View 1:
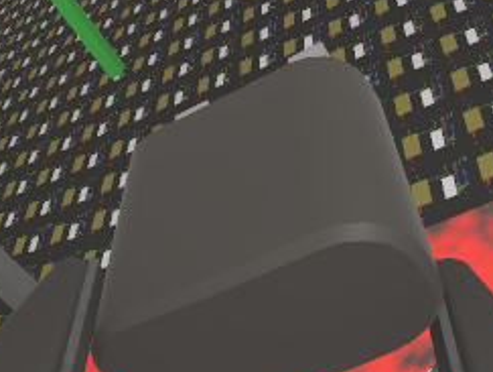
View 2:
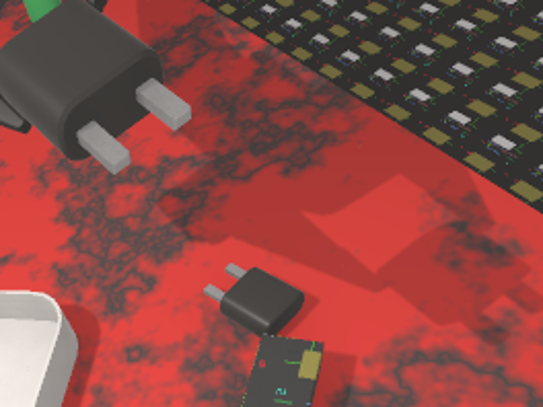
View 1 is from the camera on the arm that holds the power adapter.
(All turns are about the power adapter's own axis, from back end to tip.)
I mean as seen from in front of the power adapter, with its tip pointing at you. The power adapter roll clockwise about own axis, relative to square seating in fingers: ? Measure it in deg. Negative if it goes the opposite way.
29.4

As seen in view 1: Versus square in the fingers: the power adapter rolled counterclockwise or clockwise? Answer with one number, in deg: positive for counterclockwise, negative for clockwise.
29.4
